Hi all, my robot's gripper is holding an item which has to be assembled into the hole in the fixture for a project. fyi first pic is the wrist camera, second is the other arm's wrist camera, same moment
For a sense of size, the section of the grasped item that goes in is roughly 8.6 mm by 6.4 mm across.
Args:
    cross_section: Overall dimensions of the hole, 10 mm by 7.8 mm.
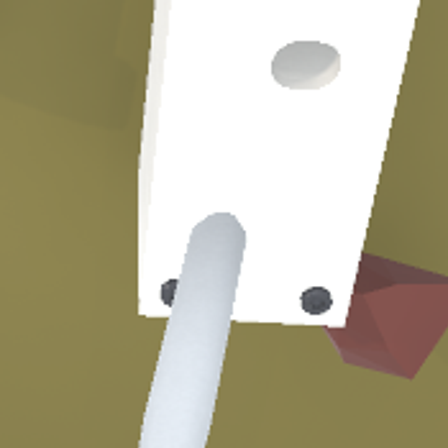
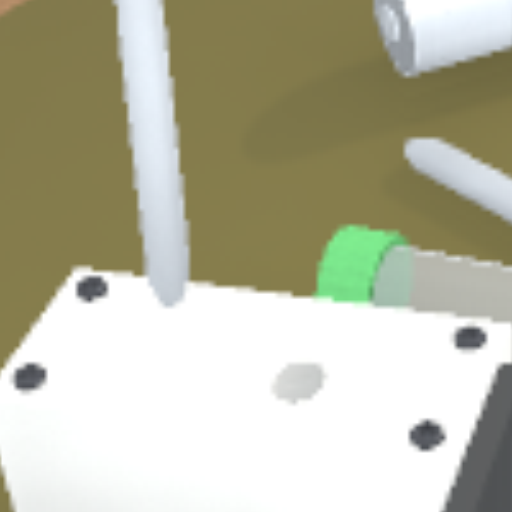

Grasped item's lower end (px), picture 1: (221, 222)
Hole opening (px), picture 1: (306, 65)
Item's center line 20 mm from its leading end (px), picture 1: (204, 301)
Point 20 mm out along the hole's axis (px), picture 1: (319, 138)
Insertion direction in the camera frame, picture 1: [0.09, -0.66, 0.75]
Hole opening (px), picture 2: (298, 381)
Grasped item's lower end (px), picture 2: (171, 298)
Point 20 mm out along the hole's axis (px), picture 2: (282, 278)
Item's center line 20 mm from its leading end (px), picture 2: (159, 184)
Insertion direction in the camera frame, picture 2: [0.07, 0.80, 0.60]
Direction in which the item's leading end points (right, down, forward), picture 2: [0.03, 0.89, 0.46]
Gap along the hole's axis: 5.3 mm
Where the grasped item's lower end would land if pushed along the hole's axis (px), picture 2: (177, 324)
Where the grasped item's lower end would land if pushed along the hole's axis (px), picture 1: (219, 203)

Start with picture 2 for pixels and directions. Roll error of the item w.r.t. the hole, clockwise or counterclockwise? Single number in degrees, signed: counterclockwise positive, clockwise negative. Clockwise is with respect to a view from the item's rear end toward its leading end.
15.1

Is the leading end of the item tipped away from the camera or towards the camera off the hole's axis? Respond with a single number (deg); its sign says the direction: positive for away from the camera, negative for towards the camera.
-8.8

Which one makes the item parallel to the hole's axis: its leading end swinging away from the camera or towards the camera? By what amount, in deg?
8.8 degrees away

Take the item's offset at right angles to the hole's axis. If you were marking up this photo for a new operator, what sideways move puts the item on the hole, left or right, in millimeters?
Right, 17.0 mm

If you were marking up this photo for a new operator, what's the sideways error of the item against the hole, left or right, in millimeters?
Left, 17.0 mm

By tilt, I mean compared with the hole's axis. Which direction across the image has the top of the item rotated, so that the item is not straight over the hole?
Right

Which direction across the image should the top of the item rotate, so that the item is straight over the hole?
Left

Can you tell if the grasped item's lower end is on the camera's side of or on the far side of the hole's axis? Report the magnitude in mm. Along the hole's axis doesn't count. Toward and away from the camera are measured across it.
19.6 mm to the far side
